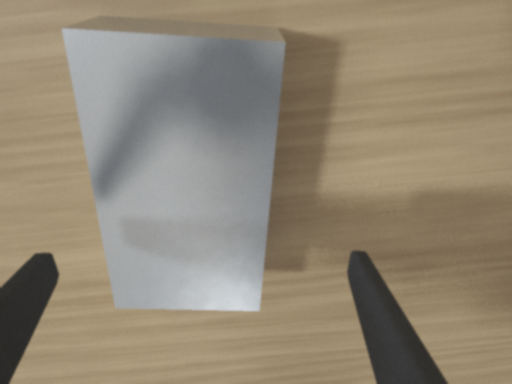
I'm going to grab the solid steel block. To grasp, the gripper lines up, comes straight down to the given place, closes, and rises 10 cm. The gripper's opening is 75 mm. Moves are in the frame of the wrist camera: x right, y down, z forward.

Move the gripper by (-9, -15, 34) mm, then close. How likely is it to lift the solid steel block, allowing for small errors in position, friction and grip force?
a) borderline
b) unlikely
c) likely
c

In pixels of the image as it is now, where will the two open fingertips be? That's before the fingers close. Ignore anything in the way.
(85, 201) and (300, 201)

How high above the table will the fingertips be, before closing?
6 mm
